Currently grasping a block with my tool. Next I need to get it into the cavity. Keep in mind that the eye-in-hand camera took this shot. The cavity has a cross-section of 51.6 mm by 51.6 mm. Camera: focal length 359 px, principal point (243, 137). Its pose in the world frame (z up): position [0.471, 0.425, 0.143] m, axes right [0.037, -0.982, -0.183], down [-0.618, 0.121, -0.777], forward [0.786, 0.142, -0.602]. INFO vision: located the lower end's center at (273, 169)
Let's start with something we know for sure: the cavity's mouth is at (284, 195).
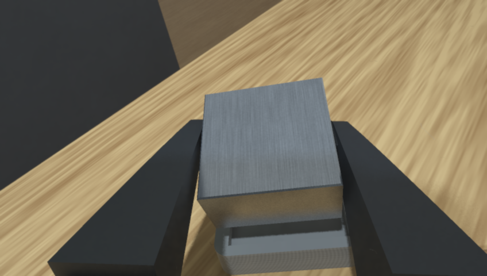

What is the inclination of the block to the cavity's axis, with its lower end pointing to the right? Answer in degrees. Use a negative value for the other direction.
2
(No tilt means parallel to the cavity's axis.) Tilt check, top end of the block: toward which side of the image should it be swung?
Right
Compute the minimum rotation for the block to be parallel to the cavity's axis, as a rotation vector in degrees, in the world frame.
[1, 16, 0]
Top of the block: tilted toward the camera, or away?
Toward
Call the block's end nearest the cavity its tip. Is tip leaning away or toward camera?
away
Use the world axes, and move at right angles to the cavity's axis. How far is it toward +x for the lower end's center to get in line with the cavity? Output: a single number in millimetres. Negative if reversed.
1.5
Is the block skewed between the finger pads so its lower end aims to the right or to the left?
Right
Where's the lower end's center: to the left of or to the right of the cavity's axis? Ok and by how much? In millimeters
Left, 2.8 mm
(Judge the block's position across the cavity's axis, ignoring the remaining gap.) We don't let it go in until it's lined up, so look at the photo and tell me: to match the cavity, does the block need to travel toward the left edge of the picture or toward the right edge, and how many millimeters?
Toward the right edge, 2.8 mm
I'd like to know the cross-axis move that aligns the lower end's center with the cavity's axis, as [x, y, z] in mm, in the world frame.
[1.5, -2.7, 0.0]
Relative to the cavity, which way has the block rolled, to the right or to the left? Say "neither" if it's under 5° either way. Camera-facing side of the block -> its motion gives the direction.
neither
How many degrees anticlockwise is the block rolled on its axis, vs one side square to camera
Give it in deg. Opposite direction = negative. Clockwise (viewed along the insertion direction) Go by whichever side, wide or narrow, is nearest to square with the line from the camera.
-9
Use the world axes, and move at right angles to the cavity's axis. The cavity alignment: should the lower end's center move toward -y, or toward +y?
-y
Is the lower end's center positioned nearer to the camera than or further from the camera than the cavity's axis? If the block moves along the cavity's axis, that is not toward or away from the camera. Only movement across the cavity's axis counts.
Nearer
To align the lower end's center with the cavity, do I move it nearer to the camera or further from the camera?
Further
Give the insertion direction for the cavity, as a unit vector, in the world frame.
[0.00, 0.00, -1.00]
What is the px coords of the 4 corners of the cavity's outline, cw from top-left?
(234, 164), (331, 153), (350, 235), (228, 245)
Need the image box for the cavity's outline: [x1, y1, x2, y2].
[228, 153, 350, 245]
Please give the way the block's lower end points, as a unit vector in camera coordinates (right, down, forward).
[0.20, 0.58, 0.79]
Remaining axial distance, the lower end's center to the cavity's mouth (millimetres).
18.8 mm
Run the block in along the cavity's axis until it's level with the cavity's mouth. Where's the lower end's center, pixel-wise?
(279, 198)
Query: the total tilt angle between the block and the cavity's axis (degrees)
16°
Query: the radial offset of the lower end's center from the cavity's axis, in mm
3.1 mm
